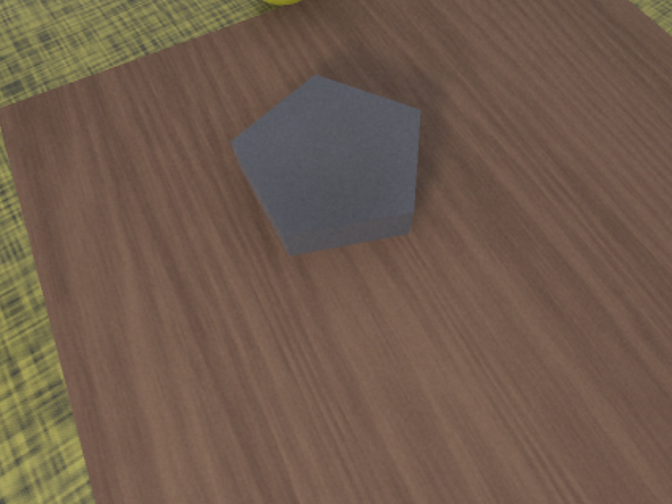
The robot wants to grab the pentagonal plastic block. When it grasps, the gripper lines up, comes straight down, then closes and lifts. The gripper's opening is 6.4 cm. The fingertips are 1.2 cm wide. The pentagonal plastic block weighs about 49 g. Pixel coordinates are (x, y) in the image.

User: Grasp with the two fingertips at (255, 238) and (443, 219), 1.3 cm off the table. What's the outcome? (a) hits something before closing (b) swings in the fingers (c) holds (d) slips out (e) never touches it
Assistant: c
